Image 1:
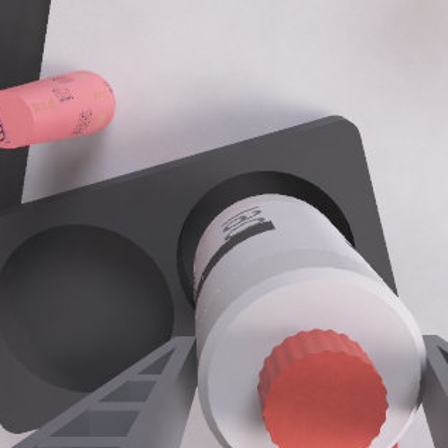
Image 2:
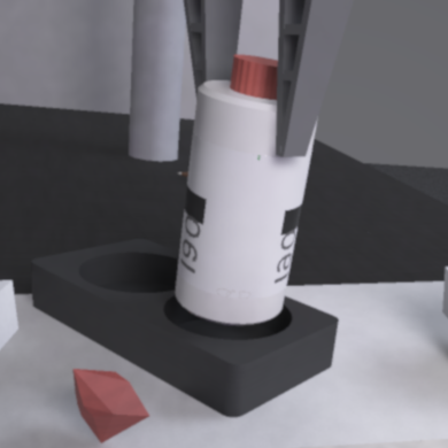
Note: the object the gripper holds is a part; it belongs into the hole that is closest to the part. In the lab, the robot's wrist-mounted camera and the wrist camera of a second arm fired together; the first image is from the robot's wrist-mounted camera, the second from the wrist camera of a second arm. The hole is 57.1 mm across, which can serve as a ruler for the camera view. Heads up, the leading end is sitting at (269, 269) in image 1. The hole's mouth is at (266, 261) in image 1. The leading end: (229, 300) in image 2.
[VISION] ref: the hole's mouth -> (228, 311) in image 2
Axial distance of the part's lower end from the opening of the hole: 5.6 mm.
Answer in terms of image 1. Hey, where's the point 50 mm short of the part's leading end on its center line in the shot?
(290, 320)
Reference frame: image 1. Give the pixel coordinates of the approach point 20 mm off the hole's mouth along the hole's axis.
(267, 278)
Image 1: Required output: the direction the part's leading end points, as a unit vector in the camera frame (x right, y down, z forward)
[-0.14, -0.34, 0.93]
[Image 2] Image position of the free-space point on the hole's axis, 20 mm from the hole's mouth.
(232, 269)
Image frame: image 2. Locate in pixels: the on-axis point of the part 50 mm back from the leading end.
(245, 193)
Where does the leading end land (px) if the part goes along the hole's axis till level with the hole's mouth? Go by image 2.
(228, 312)
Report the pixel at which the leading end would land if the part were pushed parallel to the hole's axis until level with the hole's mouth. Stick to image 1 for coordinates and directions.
(269, 264)
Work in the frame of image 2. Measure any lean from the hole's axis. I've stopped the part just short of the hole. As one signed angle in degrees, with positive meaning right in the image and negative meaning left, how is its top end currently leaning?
2.9°
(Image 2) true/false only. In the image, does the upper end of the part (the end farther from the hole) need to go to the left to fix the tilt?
true
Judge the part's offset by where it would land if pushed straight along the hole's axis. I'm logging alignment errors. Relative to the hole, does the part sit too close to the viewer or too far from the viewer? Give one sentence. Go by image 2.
It sits too close to the viewer.
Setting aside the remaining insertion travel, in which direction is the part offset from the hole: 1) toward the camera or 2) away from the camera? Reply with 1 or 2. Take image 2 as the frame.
1
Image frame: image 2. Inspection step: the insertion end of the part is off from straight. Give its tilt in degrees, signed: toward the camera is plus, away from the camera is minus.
-4.4°
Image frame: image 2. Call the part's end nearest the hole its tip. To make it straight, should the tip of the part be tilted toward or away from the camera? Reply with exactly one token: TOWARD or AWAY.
TOWARD
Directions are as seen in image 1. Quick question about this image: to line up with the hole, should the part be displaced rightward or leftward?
It should be displaced leftward.
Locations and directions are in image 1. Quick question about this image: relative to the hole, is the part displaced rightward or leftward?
It's displaced rightward.
